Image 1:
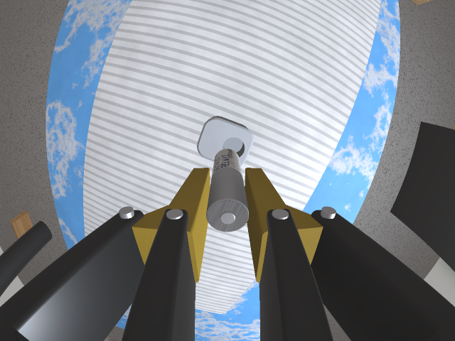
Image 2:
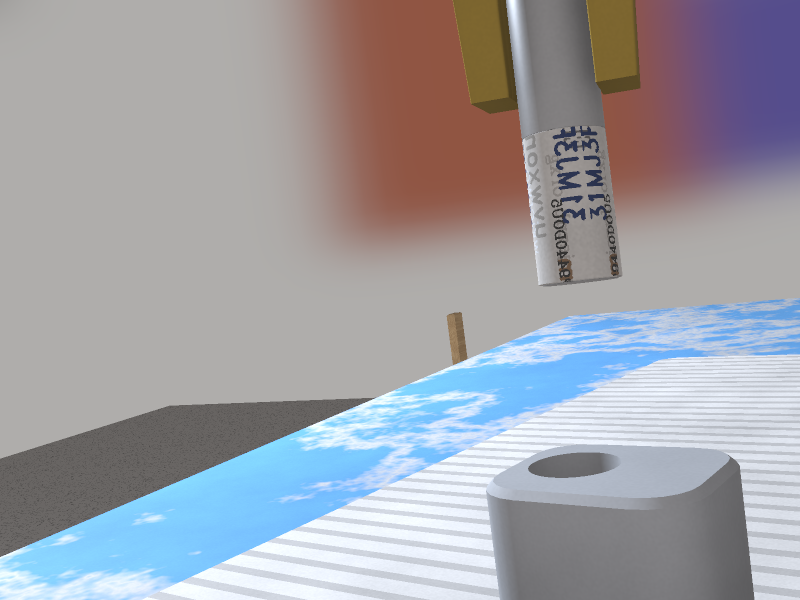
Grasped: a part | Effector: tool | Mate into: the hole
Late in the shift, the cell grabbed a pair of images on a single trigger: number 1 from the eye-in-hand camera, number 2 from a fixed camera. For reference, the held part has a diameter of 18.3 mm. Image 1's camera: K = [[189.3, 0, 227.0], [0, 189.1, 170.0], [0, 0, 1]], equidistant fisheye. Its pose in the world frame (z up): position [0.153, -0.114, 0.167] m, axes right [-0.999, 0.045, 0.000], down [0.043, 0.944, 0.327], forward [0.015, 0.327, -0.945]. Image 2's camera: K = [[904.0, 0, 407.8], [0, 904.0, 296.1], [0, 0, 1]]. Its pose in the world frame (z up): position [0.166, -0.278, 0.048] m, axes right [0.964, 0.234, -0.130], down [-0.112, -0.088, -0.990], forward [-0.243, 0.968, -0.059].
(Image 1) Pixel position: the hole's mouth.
(233, 148)
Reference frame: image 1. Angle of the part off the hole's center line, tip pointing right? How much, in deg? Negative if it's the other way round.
0
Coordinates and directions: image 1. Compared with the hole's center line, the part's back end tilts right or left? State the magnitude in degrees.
0°
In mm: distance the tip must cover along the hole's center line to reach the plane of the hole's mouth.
40.6 mm
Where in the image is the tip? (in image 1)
(226, 160)
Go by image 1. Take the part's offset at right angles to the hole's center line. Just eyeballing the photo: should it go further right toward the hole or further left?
It should go further right.
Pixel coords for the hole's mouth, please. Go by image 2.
(574, 464)
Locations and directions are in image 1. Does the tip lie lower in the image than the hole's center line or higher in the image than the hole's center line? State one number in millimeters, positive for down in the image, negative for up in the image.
0.3
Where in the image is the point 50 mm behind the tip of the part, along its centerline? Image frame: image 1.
(227, 197)
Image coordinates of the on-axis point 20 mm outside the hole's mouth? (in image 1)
(234, 153)
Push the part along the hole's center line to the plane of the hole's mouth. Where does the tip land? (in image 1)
(227, 148)
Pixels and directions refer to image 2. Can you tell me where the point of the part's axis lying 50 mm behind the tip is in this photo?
(554, 58)
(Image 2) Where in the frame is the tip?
(580, 282)
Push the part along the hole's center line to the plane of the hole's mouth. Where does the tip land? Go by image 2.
(602, 462)
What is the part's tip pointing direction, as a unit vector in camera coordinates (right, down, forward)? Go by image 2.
[0.11, 0.99, -0.03]
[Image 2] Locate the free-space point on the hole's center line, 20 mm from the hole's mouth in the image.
(563, 376)
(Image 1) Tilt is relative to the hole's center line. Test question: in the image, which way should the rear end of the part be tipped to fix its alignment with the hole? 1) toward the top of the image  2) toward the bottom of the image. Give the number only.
1
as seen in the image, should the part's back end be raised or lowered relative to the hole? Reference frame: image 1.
it should be raised.
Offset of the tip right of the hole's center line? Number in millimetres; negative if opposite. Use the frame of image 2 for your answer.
6.1
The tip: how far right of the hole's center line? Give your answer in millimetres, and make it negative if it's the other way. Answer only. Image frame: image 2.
6.1
